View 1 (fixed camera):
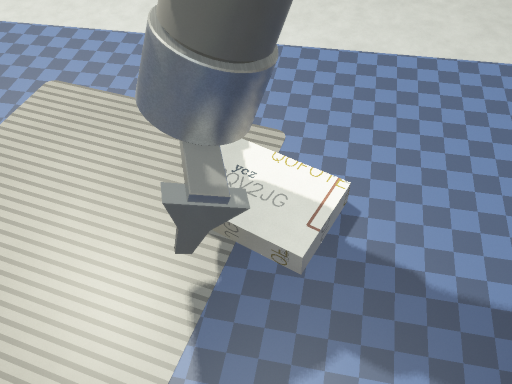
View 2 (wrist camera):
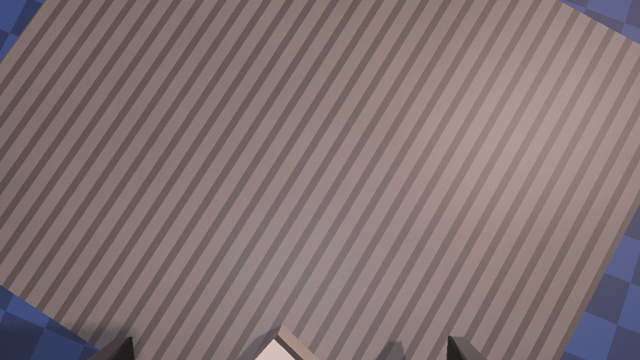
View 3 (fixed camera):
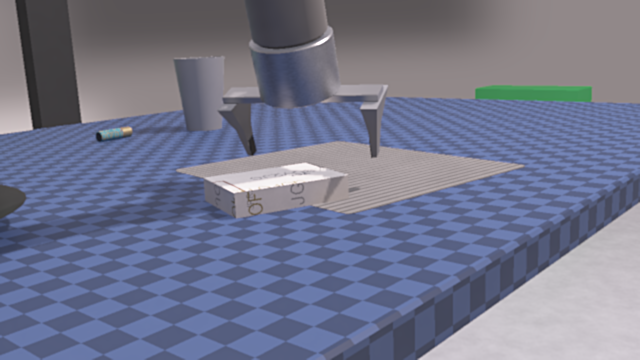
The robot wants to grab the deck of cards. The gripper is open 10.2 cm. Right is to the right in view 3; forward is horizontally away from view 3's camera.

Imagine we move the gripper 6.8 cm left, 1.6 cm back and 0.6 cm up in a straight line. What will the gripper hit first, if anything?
Nothing
